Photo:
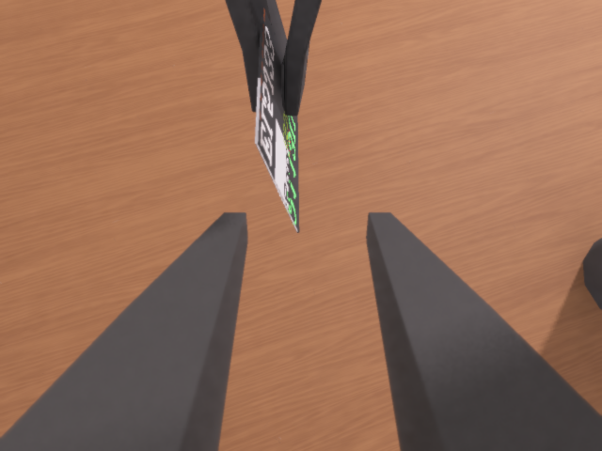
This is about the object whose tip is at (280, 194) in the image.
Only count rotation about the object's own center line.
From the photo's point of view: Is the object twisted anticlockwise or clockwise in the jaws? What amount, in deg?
12 deg anticlockwise
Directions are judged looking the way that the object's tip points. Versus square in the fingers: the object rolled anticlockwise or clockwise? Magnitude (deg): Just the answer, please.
12 deg clockwise
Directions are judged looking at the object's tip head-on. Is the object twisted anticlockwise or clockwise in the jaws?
anticlockwise
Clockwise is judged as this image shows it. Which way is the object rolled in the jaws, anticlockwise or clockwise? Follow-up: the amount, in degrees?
12 deg anticlockwise
